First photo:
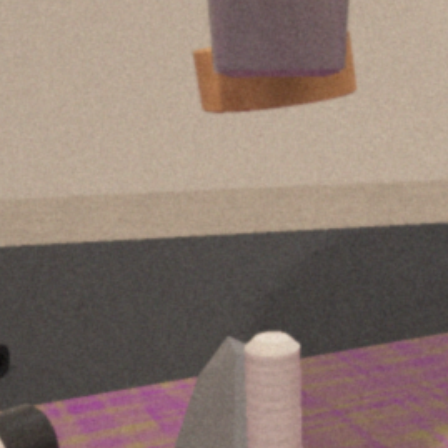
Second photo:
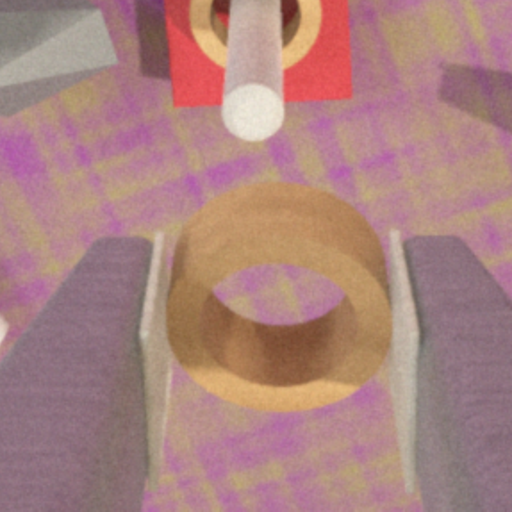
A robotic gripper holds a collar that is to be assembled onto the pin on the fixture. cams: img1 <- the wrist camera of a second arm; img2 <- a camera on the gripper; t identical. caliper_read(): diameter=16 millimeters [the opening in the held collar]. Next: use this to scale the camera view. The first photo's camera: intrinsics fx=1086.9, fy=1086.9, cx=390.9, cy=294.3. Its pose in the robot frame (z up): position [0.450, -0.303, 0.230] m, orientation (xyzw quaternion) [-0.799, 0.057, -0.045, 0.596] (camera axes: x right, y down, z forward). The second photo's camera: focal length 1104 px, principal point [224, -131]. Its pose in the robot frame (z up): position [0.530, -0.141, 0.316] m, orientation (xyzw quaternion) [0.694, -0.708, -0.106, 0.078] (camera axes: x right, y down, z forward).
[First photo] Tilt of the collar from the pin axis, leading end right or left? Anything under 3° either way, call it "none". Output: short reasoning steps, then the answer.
Leading end at [280, 100]
10 mm back along its center line: [270, 30]
If it were straight, that would be at [278, 30]
The difference has a component of 8.5 px left
At about 6.95 px/mm, that's 8.5 / 6.95 = 1.2 mm
Its rear end leans asin(1.2 / 10) = 7° that way, so its leading end points right
Answer: Right
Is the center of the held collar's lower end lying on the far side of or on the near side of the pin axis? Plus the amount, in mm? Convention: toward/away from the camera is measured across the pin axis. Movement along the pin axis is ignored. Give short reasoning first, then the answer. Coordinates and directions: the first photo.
The first photo: leading end at [280, 100], pin at [271, 337]
The second photo: leading end at [279, 267], pin at [252, 118]
Let g be the gap along the axis, d the offset away from the first photo's camera, and s the offset to the right in the first photo
s ≈ 2.3 mm
In the first photo it looks 34.9 mm out along the axis: 0.95 g + 0.32 d = 34.9
In the second photo it looks 3.2 mm across the axis (right is positive): -1.0 d = 3.2
Solving: g = 37.8 mm, d = -3.2 mm
Answer: 3.2 mm to the near side
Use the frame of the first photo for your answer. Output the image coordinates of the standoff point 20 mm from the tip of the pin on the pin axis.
[268, 215]
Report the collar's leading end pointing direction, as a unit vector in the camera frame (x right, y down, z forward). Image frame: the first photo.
[0.12, 0.95, 0.28]
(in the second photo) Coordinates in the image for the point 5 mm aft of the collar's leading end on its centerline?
[278, 301]
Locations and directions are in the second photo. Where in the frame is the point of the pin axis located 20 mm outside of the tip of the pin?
[250, 194]
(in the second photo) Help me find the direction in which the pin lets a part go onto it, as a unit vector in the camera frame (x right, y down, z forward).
[0.04, -0.26, 0.97]
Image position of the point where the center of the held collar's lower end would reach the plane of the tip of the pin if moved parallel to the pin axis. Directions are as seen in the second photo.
[275, 104]
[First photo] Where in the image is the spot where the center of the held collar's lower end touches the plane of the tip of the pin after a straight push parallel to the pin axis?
[286, 343]
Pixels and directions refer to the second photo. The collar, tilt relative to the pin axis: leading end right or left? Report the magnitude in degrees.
1° right
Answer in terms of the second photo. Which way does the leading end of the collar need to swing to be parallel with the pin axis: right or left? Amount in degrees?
1° left
